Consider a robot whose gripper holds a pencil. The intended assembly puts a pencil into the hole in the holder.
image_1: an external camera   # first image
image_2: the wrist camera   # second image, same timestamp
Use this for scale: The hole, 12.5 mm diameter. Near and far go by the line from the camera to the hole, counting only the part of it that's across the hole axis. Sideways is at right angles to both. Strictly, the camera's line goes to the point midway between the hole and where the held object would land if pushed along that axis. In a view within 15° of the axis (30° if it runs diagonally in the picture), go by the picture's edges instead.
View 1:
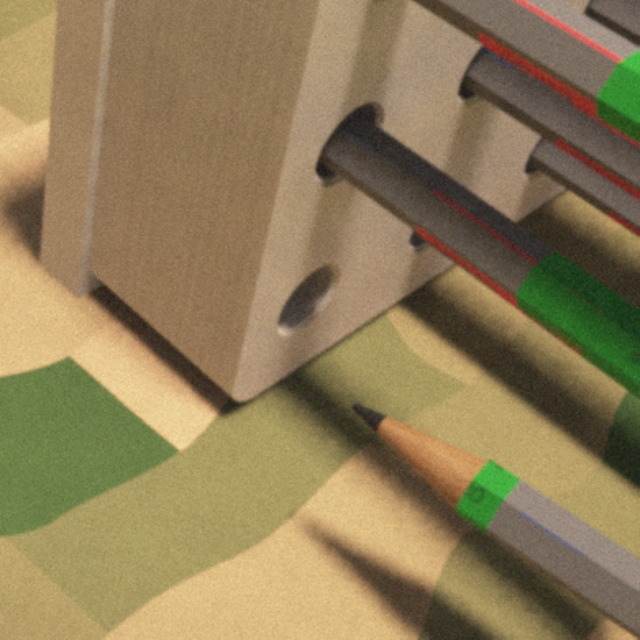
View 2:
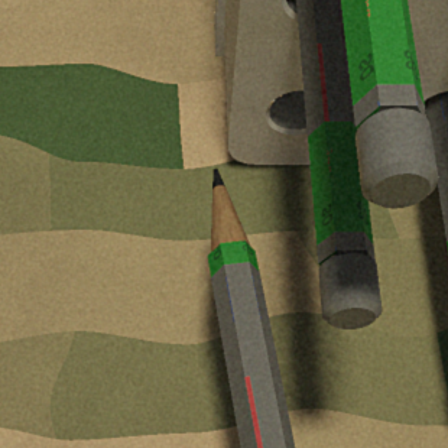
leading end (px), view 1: [353, 405]
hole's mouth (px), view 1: [309, 300]
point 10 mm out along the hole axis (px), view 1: [356, 338]
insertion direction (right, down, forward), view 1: [-0.65, -0.57, 0.50]
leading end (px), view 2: [215, 169]
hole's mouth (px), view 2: [298, 113]
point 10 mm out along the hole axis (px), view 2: [301, 150]
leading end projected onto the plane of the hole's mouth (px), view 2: [213, 77]
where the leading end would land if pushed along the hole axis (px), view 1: [234, 304]
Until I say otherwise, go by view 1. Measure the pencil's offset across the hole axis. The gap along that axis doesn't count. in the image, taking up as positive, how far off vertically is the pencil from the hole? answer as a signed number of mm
-7.7 mm
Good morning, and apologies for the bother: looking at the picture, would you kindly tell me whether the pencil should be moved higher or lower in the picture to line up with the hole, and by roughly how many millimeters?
Higher, by 7.7 mm
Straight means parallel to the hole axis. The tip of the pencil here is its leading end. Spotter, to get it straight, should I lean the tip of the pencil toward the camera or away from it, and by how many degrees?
Away from the camera, 4.8°
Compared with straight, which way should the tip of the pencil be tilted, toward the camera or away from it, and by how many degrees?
Away from the camera, 4.8°
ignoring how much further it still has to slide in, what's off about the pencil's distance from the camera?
it's too close
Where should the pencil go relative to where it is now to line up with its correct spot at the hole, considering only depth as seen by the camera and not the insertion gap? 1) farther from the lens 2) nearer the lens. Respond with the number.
1
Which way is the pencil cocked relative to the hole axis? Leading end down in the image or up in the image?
down
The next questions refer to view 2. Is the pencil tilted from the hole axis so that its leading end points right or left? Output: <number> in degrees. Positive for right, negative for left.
-7.5
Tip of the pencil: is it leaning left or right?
Left.
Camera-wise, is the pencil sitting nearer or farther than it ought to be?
nearer
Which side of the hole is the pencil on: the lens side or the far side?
the lens side
